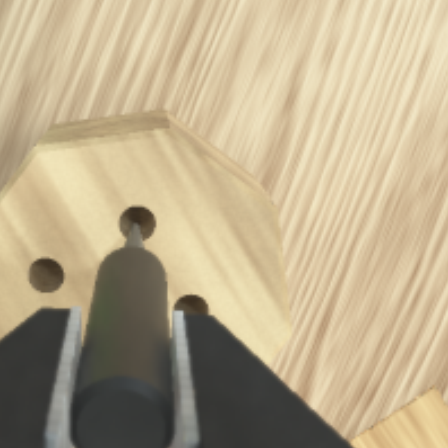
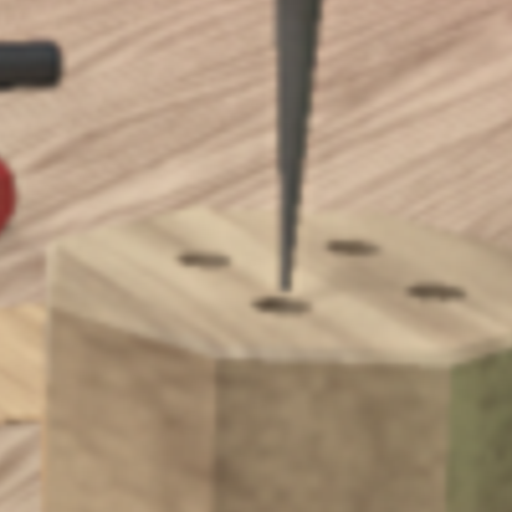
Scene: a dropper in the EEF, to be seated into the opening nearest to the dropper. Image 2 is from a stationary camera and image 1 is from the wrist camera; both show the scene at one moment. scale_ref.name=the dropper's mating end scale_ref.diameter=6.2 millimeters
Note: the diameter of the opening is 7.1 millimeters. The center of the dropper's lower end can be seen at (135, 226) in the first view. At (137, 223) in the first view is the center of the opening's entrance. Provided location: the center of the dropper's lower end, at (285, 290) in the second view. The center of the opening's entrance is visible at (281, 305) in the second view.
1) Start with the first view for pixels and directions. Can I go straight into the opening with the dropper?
Yes. It's lined up and straight, so slide it straight in.
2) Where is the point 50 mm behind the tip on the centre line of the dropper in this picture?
(130, 299)
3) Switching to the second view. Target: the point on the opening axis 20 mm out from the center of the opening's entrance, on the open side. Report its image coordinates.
(287, 137)
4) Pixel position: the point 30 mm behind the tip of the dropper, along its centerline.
(297, 37)
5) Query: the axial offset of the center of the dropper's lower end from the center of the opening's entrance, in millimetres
1.8 mm
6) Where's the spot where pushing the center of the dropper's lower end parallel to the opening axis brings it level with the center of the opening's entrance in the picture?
(284, 305)
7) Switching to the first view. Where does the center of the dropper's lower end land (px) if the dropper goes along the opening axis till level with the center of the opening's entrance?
(135, 224)
